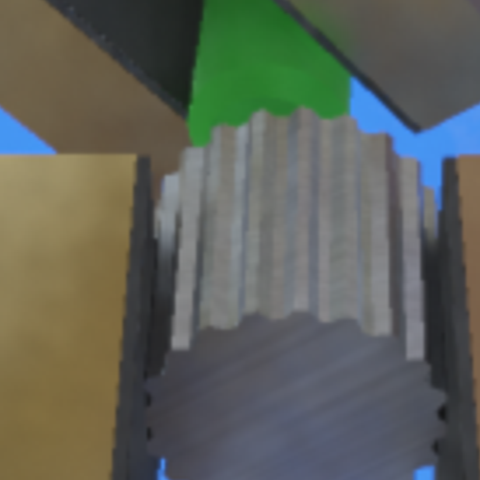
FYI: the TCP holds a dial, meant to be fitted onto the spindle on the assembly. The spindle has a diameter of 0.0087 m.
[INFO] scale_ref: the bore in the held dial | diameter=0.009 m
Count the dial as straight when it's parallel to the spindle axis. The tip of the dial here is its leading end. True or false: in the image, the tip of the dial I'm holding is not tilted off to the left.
False

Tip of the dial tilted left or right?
Left

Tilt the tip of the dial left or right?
Right

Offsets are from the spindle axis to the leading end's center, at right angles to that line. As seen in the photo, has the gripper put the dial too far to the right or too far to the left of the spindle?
It has put it too far to the right.

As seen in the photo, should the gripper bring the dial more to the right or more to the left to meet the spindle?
It should bring it more to the left.

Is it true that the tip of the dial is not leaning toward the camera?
Yes

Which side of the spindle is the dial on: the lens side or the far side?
the lens side
